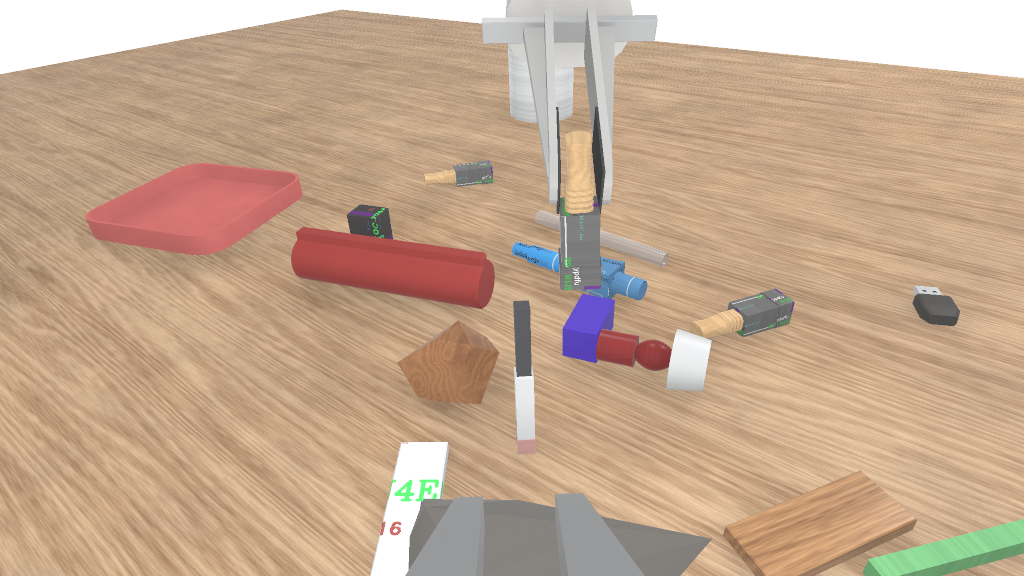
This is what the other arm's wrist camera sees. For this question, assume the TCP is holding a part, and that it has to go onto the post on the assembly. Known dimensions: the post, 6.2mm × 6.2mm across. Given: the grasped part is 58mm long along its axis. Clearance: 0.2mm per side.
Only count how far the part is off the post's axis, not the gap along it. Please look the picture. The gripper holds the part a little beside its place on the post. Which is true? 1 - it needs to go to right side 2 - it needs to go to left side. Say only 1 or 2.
2
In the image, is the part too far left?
No
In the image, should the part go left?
Yes
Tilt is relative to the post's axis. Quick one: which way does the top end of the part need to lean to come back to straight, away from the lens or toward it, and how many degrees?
Away from the lens, 2°
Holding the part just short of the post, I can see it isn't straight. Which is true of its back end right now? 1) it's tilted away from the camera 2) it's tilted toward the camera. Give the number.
2
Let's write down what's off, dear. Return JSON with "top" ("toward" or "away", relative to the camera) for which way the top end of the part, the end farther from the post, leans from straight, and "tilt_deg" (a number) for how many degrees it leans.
{"top": "toward", "tilt_deg": 2}
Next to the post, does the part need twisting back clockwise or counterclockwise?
counterclockwise
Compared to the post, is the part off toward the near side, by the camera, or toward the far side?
Toward the far side, 13 mm.
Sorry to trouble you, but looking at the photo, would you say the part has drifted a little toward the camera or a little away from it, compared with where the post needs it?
away
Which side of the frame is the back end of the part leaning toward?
Left
